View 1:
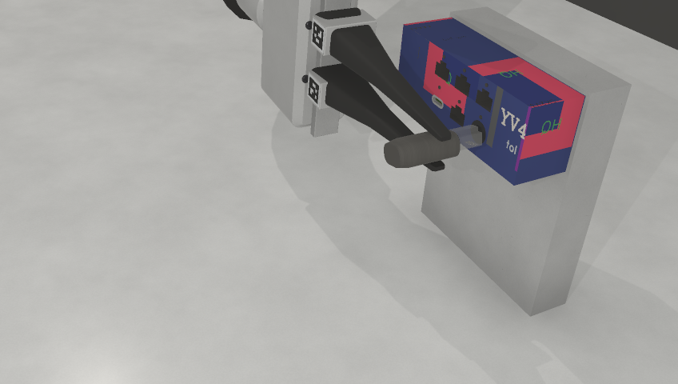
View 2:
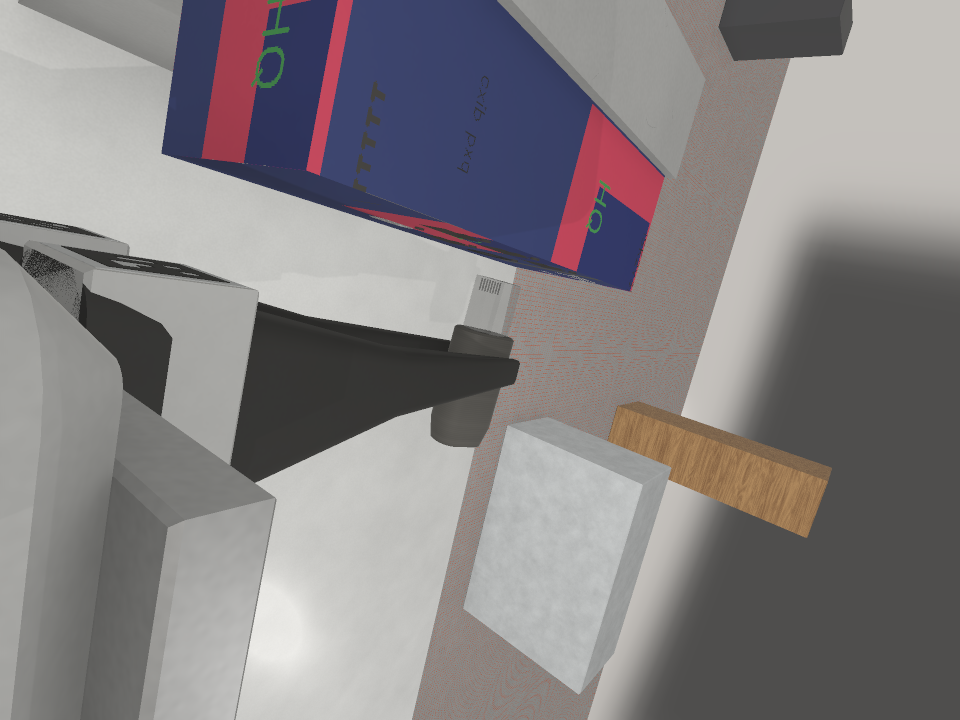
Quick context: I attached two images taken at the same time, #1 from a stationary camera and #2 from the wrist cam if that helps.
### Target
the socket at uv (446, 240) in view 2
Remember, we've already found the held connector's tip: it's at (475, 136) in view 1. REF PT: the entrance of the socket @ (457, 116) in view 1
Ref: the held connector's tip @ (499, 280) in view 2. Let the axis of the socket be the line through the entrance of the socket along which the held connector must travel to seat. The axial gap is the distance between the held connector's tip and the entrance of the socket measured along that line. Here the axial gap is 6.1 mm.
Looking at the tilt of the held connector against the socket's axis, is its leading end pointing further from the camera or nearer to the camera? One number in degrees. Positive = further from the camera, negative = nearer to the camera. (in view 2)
0

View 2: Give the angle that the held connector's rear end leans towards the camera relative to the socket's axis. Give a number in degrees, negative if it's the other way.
0

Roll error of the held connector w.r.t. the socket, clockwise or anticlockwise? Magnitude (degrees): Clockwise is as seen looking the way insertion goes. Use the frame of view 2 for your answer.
Anticlockwise, 15 deg

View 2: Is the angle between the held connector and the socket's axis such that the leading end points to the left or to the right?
Right

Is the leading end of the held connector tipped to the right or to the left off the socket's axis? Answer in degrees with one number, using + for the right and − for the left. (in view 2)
2

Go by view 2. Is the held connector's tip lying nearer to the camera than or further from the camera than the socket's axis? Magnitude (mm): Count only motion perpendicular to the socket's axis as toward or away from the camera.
Further, 17.3 mm
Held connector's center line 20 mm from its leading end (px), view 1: (441, 143)
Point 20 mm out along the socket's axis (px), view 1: (425, 123)
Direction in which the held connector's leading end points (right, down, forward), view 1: [0.89, -0.22, 0.40]
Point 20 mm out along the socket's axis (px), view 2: (427, 319)
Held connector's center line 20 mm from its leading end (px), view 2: (480, 348)
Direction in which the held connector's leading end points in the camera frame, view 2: [0.26, -0.95, -0.15]
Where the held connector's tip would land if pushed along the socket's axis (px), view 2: (504, 259)
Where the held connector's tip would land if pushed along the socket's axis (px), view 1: (485, 133)

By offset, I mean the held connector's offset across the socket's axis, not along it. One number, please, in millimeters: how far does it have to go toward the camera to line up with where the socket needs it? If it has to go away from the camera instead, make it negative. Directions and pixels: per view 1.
-20.4 mm
